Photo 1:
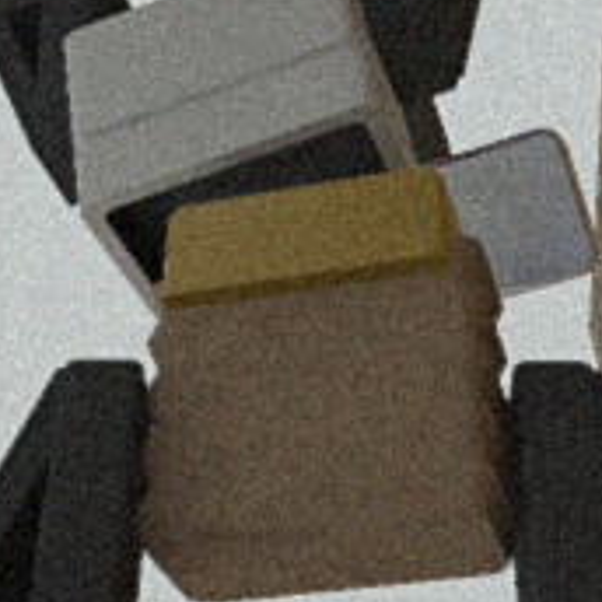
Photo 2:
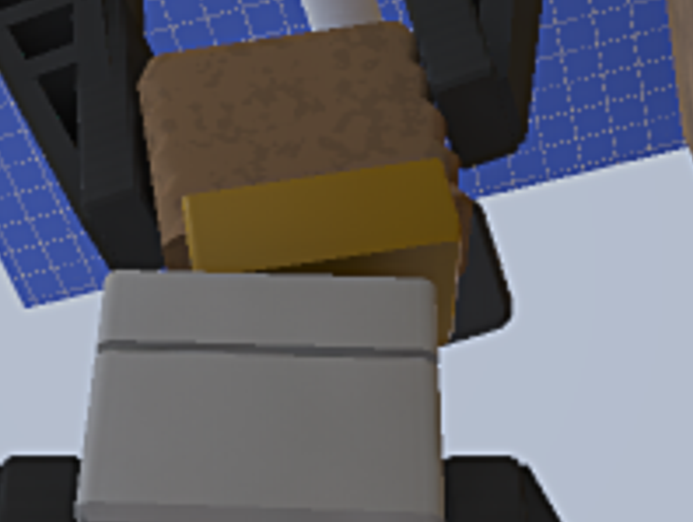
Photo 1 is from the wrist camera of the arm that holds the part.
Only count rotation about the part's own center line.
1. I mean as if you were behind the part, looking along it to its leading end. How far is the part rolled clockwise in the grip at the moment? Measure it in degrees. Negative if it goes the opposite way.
-16
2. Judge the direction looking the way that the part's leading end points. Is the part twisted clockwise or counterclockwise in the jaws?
Counterclockwise
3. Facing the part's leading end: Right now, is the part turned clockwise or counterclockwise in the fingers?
Clockwise
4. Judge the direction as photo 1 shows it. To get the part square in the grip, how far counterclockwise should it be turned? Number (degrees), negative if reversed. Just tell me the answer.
-16
